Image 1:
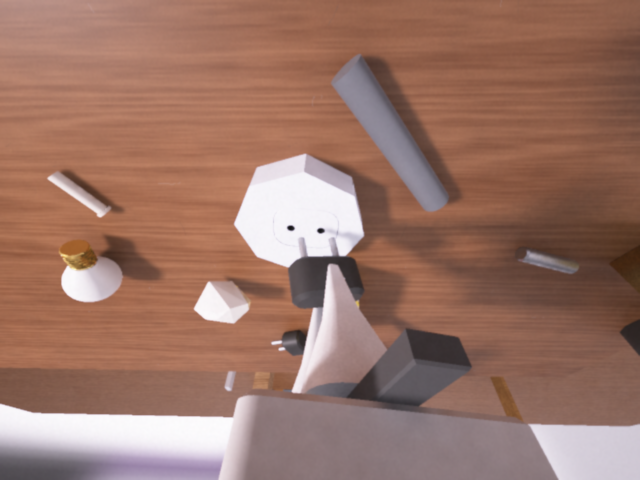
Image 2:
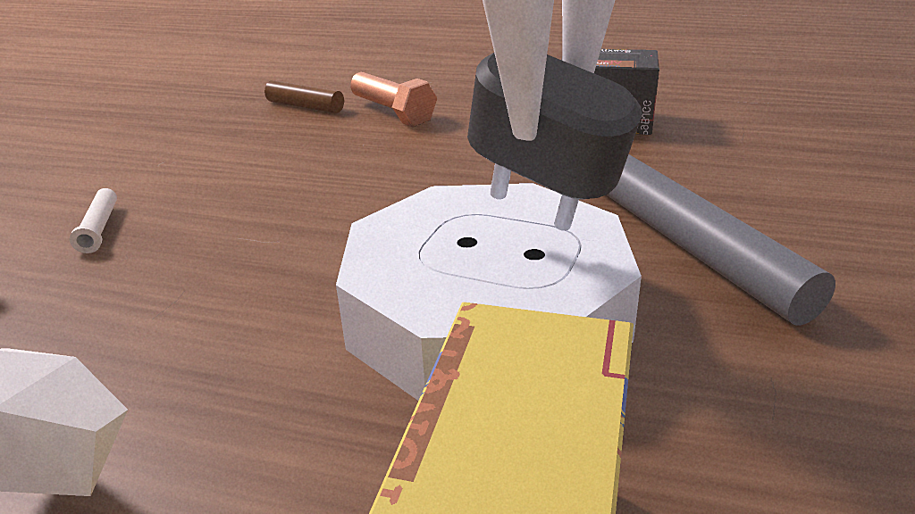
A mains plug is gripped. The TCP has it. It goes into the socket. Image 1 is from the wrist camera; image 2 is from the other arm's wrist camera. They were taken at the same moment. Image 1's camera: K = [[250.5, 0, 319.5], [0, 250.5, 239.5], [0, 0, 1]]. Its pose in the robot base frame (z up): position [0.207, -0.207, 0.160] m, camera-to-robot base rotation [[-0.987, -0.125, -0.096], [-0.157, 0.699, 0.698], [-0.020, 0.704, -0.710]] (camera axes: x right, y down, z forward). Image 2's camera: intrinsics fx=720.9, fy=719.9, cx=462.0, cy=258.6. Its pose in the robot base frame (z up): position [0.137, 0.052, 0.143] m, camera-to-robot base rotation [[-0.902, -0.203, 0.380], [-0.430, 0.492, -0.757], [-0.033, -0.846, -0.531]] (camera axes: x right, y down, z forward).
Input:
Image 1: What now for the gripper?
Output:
Tilt the mains plug's rear end 13° left and 12° towards the camera, pivoting on its tip. Twist it 9° counterclockwise, as seen from its rear end. Shift the mains plug 7.0 mm left and 3.4 mm away from the camera. Then guide it straight in.
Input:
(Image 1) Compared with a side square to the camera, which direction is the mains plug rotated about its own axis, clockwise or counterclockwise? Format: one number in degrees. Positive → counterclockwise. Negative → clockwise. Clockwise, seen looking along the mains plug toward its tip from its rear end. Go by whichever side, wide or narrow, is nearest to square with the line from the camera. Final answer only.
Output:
-21
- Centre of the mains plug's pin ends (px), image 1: [316, 238]
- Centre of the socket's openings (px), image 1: [305, 229]
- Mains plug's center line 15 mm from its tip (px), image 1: [321, 260]
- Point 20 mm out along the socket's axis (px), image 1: [303, 252]
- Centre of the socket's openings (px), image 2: [500, 248]
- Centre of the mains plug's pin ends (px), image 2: [529, 210]
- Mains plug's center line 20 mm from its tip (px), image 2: [543, 150]
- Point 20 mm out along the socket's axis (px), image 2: [499, 180]
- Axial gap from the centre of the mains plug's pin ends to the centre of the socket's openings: 10.9 mm
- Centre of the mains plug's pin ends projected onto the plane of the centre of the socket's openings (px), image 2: [528, 246]
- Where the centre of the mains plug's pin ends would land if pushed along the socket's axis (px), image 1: [317, 226]
